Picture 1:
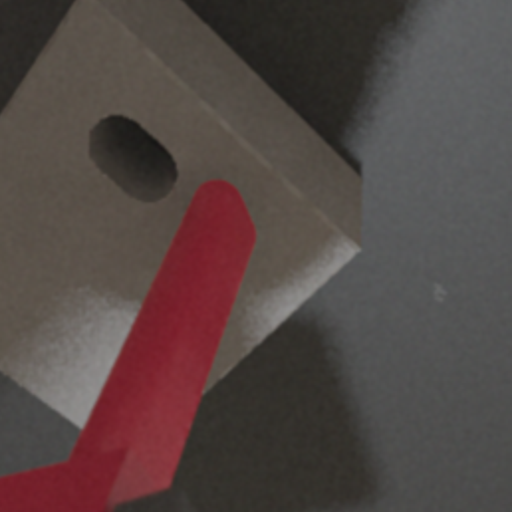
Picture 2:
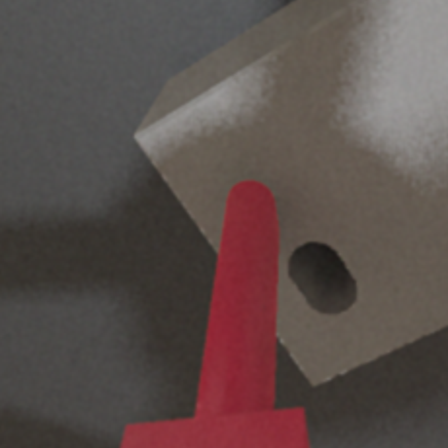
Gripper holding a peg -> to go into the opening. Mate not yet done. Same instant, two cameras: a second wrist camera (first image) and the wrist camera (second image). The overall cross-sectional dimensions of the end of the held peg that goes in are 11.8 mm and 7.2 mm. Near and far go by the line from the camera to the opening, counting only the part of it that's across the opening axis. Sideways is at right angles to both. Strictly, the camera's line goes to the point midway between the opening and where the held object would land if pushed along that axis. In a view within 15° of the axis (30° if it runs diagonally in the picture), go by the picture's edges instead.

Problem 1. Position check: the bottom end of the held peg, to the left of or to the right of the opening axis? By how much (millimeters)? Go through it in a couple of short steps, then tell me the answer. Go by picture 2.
Leading end at (253, 218), opening at (323, 279)
Gap along the axis ≈ 1.9 mm
Pushed straight in, it lands at (255, 213)
Its miss has a component of 80.3 px left
Scale that way ≈ 6.48 px/mm
Offset = 80.3 / 6.48 = 12.4 mm
Answer: 12.4 mm left

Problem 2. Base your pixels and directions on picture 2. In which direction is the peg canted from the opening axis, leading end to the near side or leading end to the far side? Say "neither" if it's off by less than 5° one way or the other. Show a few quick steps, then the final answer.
Leading end at (253, 218)
50 mm back along its center line: (237, 412)
If it were straight, that would be at (195, 418)
The difference has a component of 13.6 px to the near side
At about 7.2 px/mm, that's 13.6 / 7.2 = 1.9 mm
Its tail end leans asin(1.9 / 50) = 2° that way, so its leading end points to the far side
Answer: neither

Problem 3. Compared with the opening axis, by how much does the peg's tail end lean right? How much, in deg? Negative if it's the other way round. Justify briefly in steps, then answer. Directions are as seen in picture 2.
Leading end at (253, 218)
50 mm back along its center line: (237, 412)
If it were straight, that would be at (195, 418)
The difference has a component of 39.8 px right
At about 9.32 px/mm, that's 39.8 / 9.32 = 4.3 mm
Its tail end leans asin(4.3 / 50) = 5° that way, so its leading end points left
Answer: 5

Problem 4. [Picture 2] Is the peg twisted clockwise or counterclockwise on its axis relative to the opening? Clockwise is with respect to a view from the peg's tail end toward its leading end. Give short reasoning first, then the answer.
Across its leading end, its midline runs from (229, 220) to (277, 216)
Matched to the opening, that would run from (233, 230) to (273, 206)
So it's rolled about 25° clockwise
Answer: Clockwise

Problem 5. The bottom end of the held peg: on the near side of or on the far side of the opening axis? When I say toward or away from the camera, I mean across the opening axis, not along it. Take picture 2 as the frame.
Near side

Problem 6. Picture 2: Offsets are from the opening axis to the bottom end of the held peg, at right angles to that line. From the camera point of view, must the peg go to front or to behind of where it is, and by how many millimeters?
To behind, 8.2 mm
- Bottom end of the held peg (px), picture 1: (225, 219)
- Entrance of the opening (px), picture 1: (133, 160)
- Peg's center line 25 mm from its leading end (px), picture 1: (185, 315)
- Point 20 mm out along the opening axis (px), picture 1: (102, 224)
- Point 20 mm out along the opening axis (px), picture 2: (313, 347)
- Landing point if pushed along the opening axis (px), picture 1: (226, 213)
